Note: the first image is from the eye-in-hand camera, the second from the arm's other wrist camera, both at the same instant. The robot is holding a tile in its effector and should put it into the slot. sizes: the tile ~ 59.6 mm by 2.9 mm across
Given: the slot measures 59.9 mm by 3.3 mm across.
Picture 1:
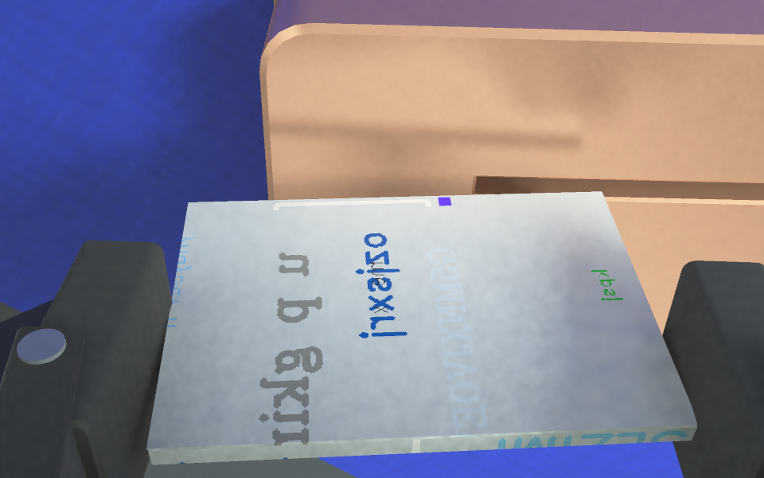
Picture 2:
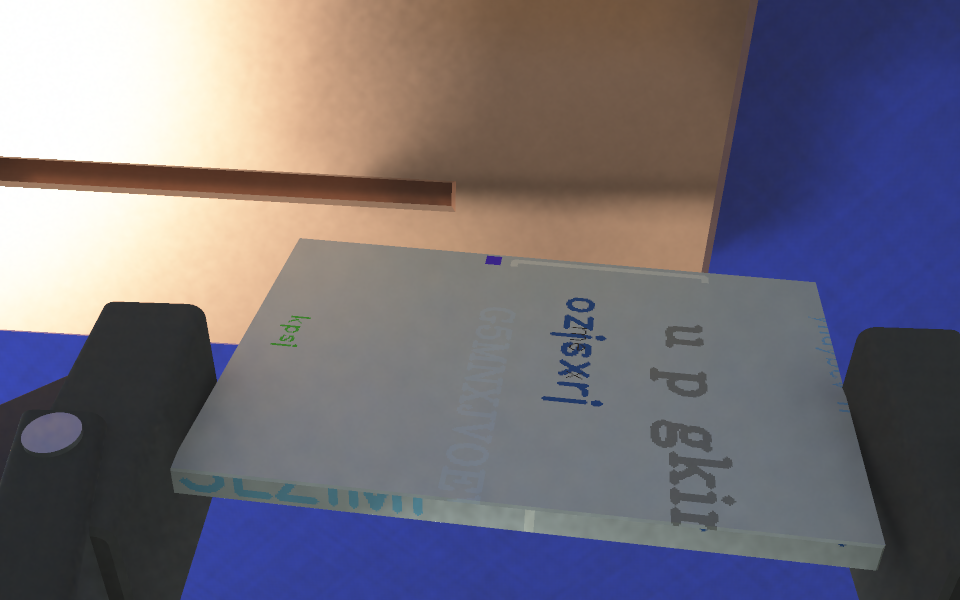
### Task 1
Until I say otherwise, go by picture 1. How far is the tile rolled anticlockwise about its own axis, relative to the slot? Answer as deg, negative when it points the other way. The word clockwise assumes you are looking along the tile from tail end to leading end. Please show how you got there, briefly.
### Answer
Across its leading end, its midline runs from (189, 209) to (599, 198)
Matched to the slot, that would run from (189, 207) to (599, 199)
So it's rolled about 1° anticlockwise
Answer: 1
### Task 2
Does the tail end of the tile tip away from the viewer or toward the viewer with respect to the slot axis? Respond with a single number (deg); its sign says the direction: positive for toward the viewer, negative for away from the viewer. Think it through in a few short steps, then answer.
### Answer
Leading end at (397, 203)
30 mm back along its center line: (417, 364)
If it were straight, that would be at (400, 354)
The difference has a component of 13.8 px away from the viewer
At about 6.15 px/mm, that's 13.8 / 6.15 = 2.2 mm
Its tail end leans asin(2.2 / 30) = 4° that way, so its leading end points toward the viewer
Answer: -4
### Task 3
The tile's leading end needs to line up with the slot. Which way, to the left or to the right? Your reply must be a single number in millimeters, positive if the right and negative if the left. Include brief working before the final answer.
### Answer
Leading end at (397, 203), slot at (666, 191)
Gap along the axis ≈ 9.6 mm
Pushed straight in, it lands at (397, 166)
Its miss has a component of 255.8 px to the left
Scale that way ≈ 6.55 px/mm
Offset = 255.8 / 6.55 = 39.1 mm
Answer: 39.1
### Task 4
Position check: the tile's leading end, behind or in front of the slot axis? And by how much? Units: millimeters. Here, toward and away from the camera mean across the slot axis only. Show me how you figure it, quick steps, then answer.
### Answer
Picture 1: leading end at (397, 203), slot at (666, 191)
Picture 2: leading end at (550, 269), slot at (208, 183)
Let g be the gap along the axis, d the offset away from picture 1's camera, and s the offset to the right in picture 1
s ≈ -39.0 mm
In picture 1 it looks -13.5 mm out along the axis: 0.63 g + 0.76 d + 0.17 s = -13.5
In picture 2 it looks -10.3 mm out along the axis: 0.56 g - 0.54 d + 0.63 s = -10.3
Solving: g = 9.3 mm, d = -16.8 mm
Answer: In front, 16.8 mm
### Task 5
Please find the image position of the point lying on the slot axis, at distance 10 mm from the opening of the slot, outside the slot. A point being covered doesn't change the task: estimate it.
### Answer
(684, 230)
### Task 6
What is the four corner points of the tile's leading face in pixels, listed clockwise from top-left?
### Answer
(188, 201), (601, 190), (597, 205), (191, 217)
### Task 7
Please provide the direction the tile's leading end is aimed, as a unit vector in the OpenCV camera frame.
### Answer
[-0.07, -0.66, 0.75]
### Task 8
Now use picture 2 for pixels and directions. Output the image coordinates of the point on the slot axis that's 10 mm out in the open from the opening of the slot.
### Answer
(184, 225)
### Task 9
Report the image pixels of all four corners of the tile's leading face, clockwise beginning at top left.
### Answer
(300, 237), (815, 281), (810, 302), (301, 258)
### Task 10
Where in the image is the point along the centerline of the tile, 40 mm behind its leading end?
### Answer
(515, 507)
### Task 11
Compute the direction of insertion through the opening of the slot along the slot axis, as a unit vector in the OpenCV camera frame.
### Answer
[0.06, -0.58, 0.81]
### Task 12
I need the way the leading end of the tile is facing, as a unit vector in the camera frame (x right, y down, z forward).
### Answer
[0.13, -0.52, 0.84]
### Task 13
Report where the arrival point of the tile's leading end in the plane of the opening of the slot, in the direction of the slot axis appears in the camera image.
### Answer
(551, 226)
